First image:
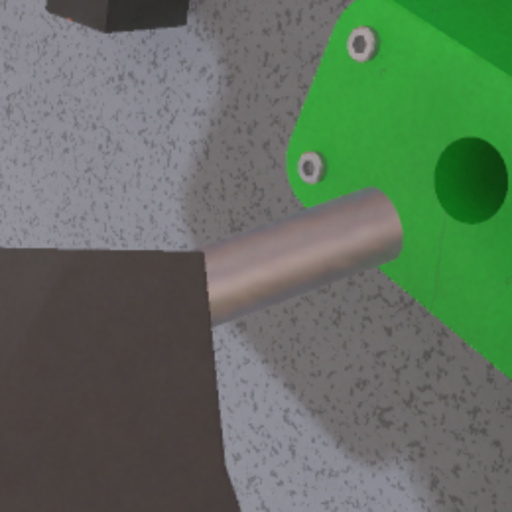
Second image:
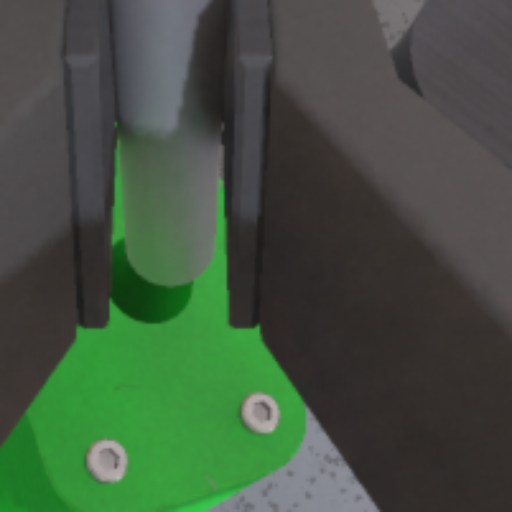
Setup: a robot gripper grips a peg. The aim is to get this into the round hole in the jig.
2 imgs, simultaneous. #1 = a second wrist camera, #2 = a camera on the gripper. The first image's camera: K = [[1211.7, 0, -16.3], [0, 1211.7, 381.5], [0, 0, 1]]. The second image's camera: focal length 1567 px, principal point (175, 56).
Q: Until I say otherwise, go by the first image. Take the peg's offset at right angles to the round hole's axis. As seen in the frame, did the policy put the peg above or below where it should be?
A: Below
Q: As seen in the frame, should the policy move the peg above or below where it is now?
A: Above
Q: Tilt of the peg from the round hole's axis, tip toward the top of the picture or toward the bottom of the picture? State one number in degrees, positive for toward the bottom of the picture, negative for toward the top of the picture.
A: -8
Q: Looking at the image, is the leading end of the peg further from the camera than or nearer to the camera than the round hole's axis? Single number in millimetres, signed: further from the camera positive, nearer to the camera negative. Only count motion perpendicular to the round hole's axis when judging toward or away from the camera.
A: 1.4
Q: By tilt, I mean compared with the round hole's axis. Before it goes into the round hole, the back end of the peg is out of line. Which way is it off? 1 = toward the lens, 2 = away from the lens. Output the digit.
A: 2
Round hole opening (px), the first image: (470, 180)
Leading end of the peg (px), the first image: (379, 224)
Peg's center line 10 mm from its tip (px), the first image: (293, 255)
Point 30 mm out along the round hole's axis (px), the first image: (262, 222)
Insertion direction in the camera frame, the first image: [0.85, -0.21, 0.48]
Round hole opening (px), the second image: (148, 277)
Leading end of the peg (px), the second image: (170, 243)
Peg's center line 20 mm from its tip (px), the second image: (169, 145)
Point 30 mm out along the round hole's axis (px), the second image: (267, 157)
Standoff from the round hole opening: 13.1 mm
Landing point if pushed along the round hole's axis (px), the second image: (124, 290)
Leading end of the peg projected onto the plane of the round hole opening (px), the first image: (463, 206)
